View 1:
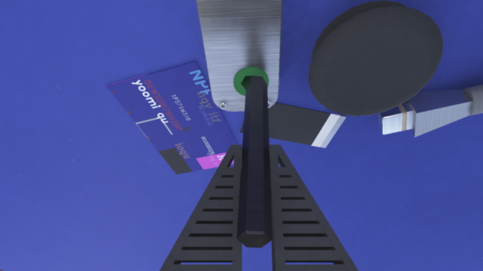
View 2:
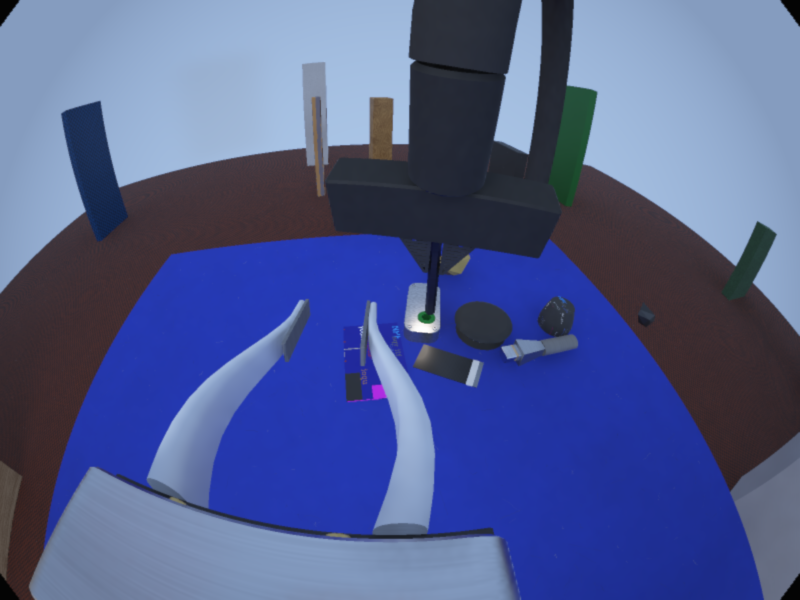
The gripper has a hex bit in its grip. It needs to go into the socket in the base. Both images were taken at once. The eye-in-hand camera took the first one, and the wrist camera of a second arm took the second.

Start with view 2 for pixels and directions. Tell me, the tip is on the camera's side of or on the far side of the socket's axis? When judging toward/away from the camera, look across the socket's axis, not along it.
far side

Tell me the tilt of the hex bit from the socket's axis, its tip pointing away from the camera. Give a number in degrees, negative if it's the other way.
-4

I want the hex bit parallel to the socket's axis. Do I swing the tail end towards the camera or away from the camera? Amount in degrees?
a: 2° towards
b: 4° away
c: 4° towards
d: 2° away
c

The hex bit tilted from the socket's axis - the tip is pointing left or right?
right
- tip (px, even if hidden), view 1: [256, 83]
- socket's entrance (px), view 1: [251, 83]
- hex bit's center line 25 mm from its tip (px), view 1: [256, 116]
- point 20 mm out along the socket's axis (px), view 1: [251, 110]
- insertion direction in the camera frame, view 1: [0.01, -0.73, 0.69]
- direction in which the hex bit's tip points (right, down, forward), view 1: [0.05, -0.67, 0.74]
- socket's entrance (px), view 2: [426, 317]
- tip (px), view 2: [429, 312]
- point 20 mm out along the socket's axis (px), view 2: [428, 301]
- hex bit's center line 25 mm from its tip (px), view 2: [431, 290]
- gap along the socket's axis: 3.9 mm
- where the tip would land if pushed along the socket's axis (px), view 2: [429, 315]
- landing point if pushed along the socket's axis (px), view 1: [256, 78]

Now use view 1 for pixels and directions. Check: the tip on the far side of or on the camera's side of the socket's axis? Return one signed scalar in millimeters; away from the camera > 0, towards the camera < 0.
-2.7

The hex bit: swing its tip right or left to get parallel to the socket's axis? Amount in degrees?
2° left

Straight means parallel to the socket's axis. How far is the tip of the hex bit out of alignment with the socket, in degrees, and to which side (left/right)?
2 degrees, right
